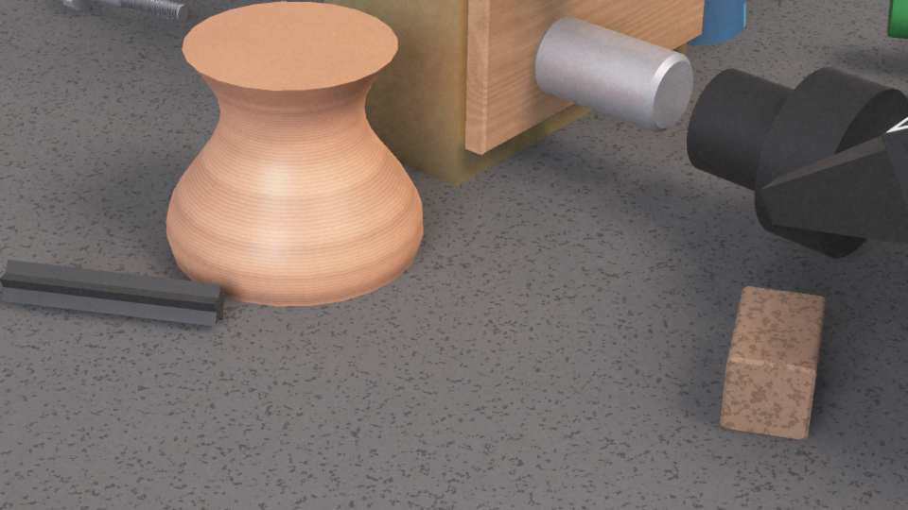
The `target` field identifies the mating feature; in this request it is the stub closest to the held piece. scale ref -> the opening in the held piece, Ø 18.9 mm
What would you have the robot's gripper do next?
Shift the held piece 2 mm toward the top of the picture. Then guide it straight on.
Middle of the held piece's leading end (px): [716, 118]
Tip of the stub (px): [673, 94]
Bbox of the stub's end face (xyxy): [653, 61, 693, 128]
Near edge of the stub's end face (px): [657, 89]
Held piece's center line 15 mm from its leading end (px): [776, 141]
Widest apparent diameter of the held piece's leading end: 107 px
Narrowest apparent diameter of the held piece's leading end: 49 px
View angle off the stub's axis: 61 degrees
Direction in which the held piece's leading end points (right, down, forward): [-0.76, -0.35, 0.55]
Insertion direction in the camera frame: [-0.77, -0.34, 0.55]
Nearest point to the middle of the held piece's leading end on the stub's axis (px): [718, 110]
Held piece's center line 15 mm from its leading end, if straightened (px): [776, 140]
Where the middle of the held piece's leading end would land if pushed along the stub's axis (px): [671, 102]
